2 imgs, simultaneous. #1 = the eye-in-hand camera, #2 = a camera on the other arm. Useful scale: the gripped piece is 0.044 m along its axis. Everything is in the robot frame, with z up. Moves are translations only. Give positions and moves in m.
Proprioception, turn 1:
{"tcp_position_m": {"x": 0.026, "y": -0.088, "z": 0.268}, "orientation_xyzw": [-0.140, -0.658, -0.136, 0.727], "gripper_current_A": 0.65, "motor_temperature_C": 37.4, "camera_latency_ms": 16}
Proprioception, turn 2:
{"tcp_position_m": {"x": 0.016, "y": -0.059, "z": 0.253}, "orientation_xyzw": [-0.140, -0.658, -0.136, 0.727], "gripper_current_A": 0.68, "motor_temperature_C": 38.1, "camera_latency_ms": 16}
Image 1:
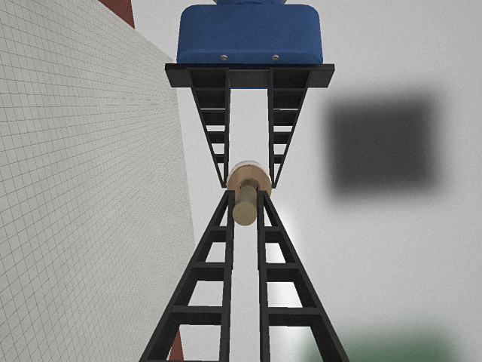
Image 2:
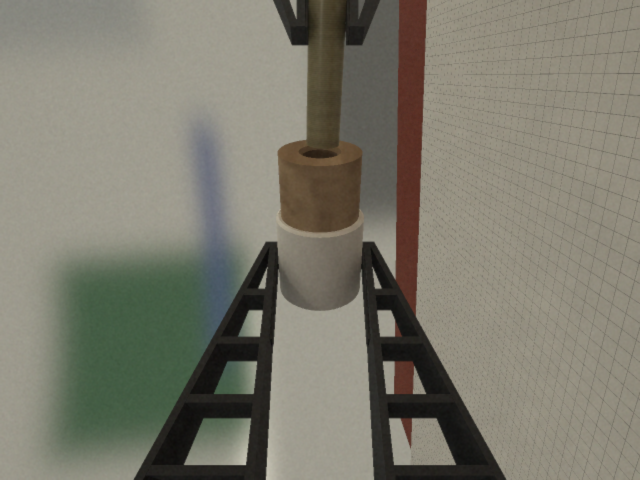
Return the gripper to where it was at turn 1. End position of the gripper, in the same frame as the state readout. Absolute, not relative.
{"x": 0.026, "y": -0.088, "z": 0.268}
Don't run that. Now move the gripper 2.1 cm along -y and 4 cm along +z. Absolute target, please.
{"x": 0.016, "y": -0.080, "z": 0.293}
